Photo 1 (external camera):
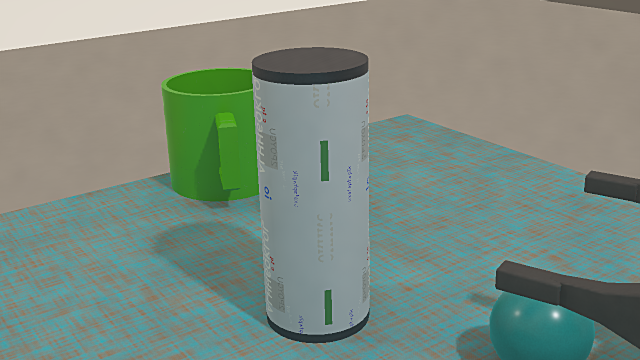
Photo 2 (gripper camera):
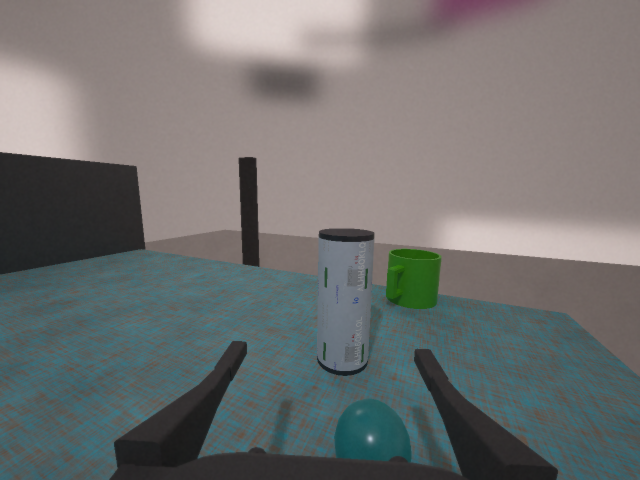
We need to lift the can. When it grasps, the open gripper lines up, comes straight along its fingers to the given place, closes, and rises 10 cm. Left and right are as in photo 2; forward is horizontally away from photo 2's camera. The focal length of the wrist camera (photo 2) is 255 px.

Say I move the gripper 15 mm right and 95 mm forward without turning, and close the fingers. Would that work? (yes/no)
no
